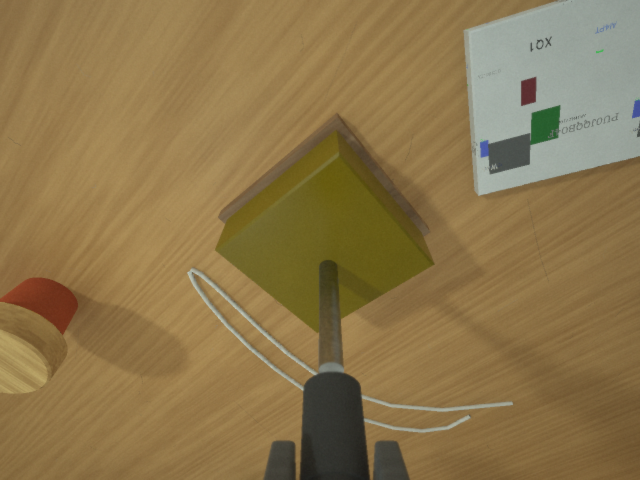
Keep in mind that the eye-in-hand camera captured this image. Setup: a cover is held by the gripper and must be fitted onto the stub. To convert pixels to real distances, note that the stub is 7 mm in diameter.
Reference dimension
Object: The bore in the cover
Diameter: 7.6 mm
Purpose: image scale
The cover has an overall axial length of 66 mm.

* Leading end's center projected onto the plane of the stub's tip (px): (331, 365)
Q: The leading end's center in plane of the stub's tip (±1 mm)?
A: No
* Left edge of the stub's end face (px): (318, 370)
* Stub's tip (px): (331, 370)
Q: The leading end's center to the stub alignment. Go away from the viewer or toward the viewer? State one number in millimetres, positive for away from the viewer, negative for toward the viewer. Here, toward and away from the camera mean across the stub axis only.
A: 2.0
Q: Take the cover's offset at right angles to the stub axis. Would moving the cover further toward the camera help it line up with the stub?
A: No
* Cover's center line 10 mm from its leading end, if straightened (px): (333, 426)
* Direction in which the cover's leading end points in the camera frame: [0.00, -0.56, 0.83]
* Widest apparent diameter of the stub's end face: 25 px
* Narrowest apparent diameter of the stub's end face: 16 px
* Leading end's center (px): (332, 388)
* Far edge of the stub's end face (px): (331, 378)
